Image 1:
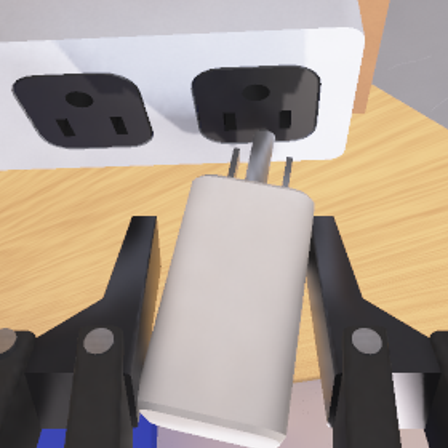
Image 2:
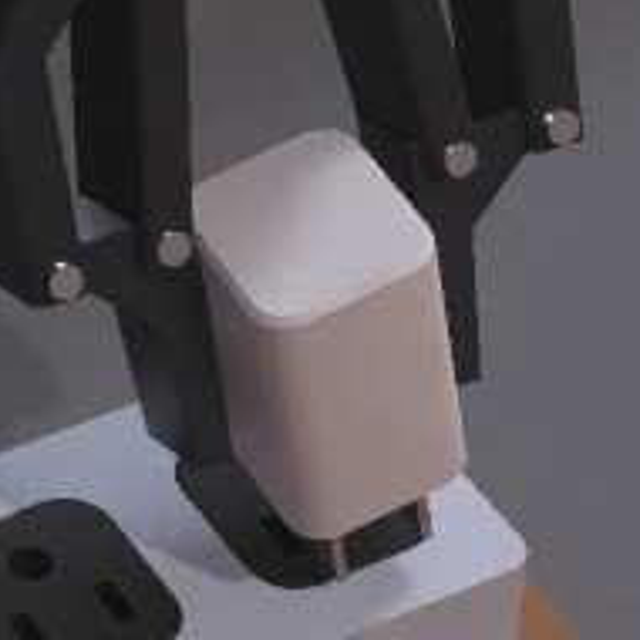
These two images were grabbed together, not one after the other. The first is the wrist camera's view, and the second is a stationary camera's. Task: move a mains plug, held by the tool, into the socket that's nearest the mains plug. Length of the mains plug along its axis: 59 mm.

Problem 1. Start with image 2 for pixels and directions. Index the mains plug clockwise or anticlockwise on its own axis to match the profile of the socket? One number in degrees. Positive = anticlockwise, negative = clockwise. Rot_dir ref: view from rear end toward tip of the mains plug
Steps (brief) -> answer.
Across its tip, its midline runs from (307, 542) to (401, 497)
Matched to the socket, that would run from (309, 545) to (399, 495)
So it's rolled about 4° clockwise
Answer: +4
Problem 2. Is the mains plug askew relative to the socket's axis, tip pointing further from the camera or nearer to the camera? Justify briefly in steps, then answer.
If it were straight, the mains plug would be seen about 45° from end-on
It's seen about 39° from end-on
Its rear end leans 45 - 39 = 6° nearer to the camera, so its tip points further from the camera
Answer: further
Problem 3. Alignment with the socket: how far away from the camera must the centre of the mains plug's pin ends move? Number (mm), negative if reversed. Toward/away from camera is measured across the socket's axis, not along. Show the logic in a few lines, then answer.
Image 2: tip at (354, 520), socket at (301, 495)
Image 1: tip at (263, 147), socket at (256, 108)
Let g be the gap along the axis, d the offset away from image 2's camera, and s the offset to the right in image 2
s ≈ 7.1 mm
In image 2 it looks -2.5 mm out along the axis: 0.71 g + 0.7 d - 0.01 s = -2.5
In image 1 it looks 9.2 mm out along the axis: 0.82 g - 0.46 d + 0.33 s = 9.2
Solving: g = 4.1 mm, d = -7.6 mm
Answer: +7.6
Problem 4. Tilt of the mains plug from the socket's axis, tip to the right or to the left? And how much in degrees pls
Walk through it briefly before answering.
Tip at (354, 520)
50 mm back along its center line: (310, 267)
If it were straight, that would be at (378, 237)
The difference has a component of 64.7 px to the left
At about 8.06 px/mm, that's 64.7 / 8.06 = 8.0 mm
Its rear end leans asin(8.0 / 50) = 9° that way, so its tip points to the right
Answer: right, 9°
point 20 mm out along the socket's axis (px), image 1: (259, 189)
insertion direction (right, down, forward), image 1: [0.00, -0.81, 0.59]
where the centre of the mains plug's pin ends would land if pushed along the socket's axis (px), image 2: (352, 541)
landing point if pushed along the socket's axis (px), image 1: (263, 132)
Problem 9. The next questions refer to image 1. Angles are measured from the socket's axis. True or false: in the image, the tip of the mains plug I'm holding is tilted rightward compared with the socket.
True
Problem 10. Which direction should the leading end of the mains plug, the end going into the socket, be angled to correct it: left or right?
left
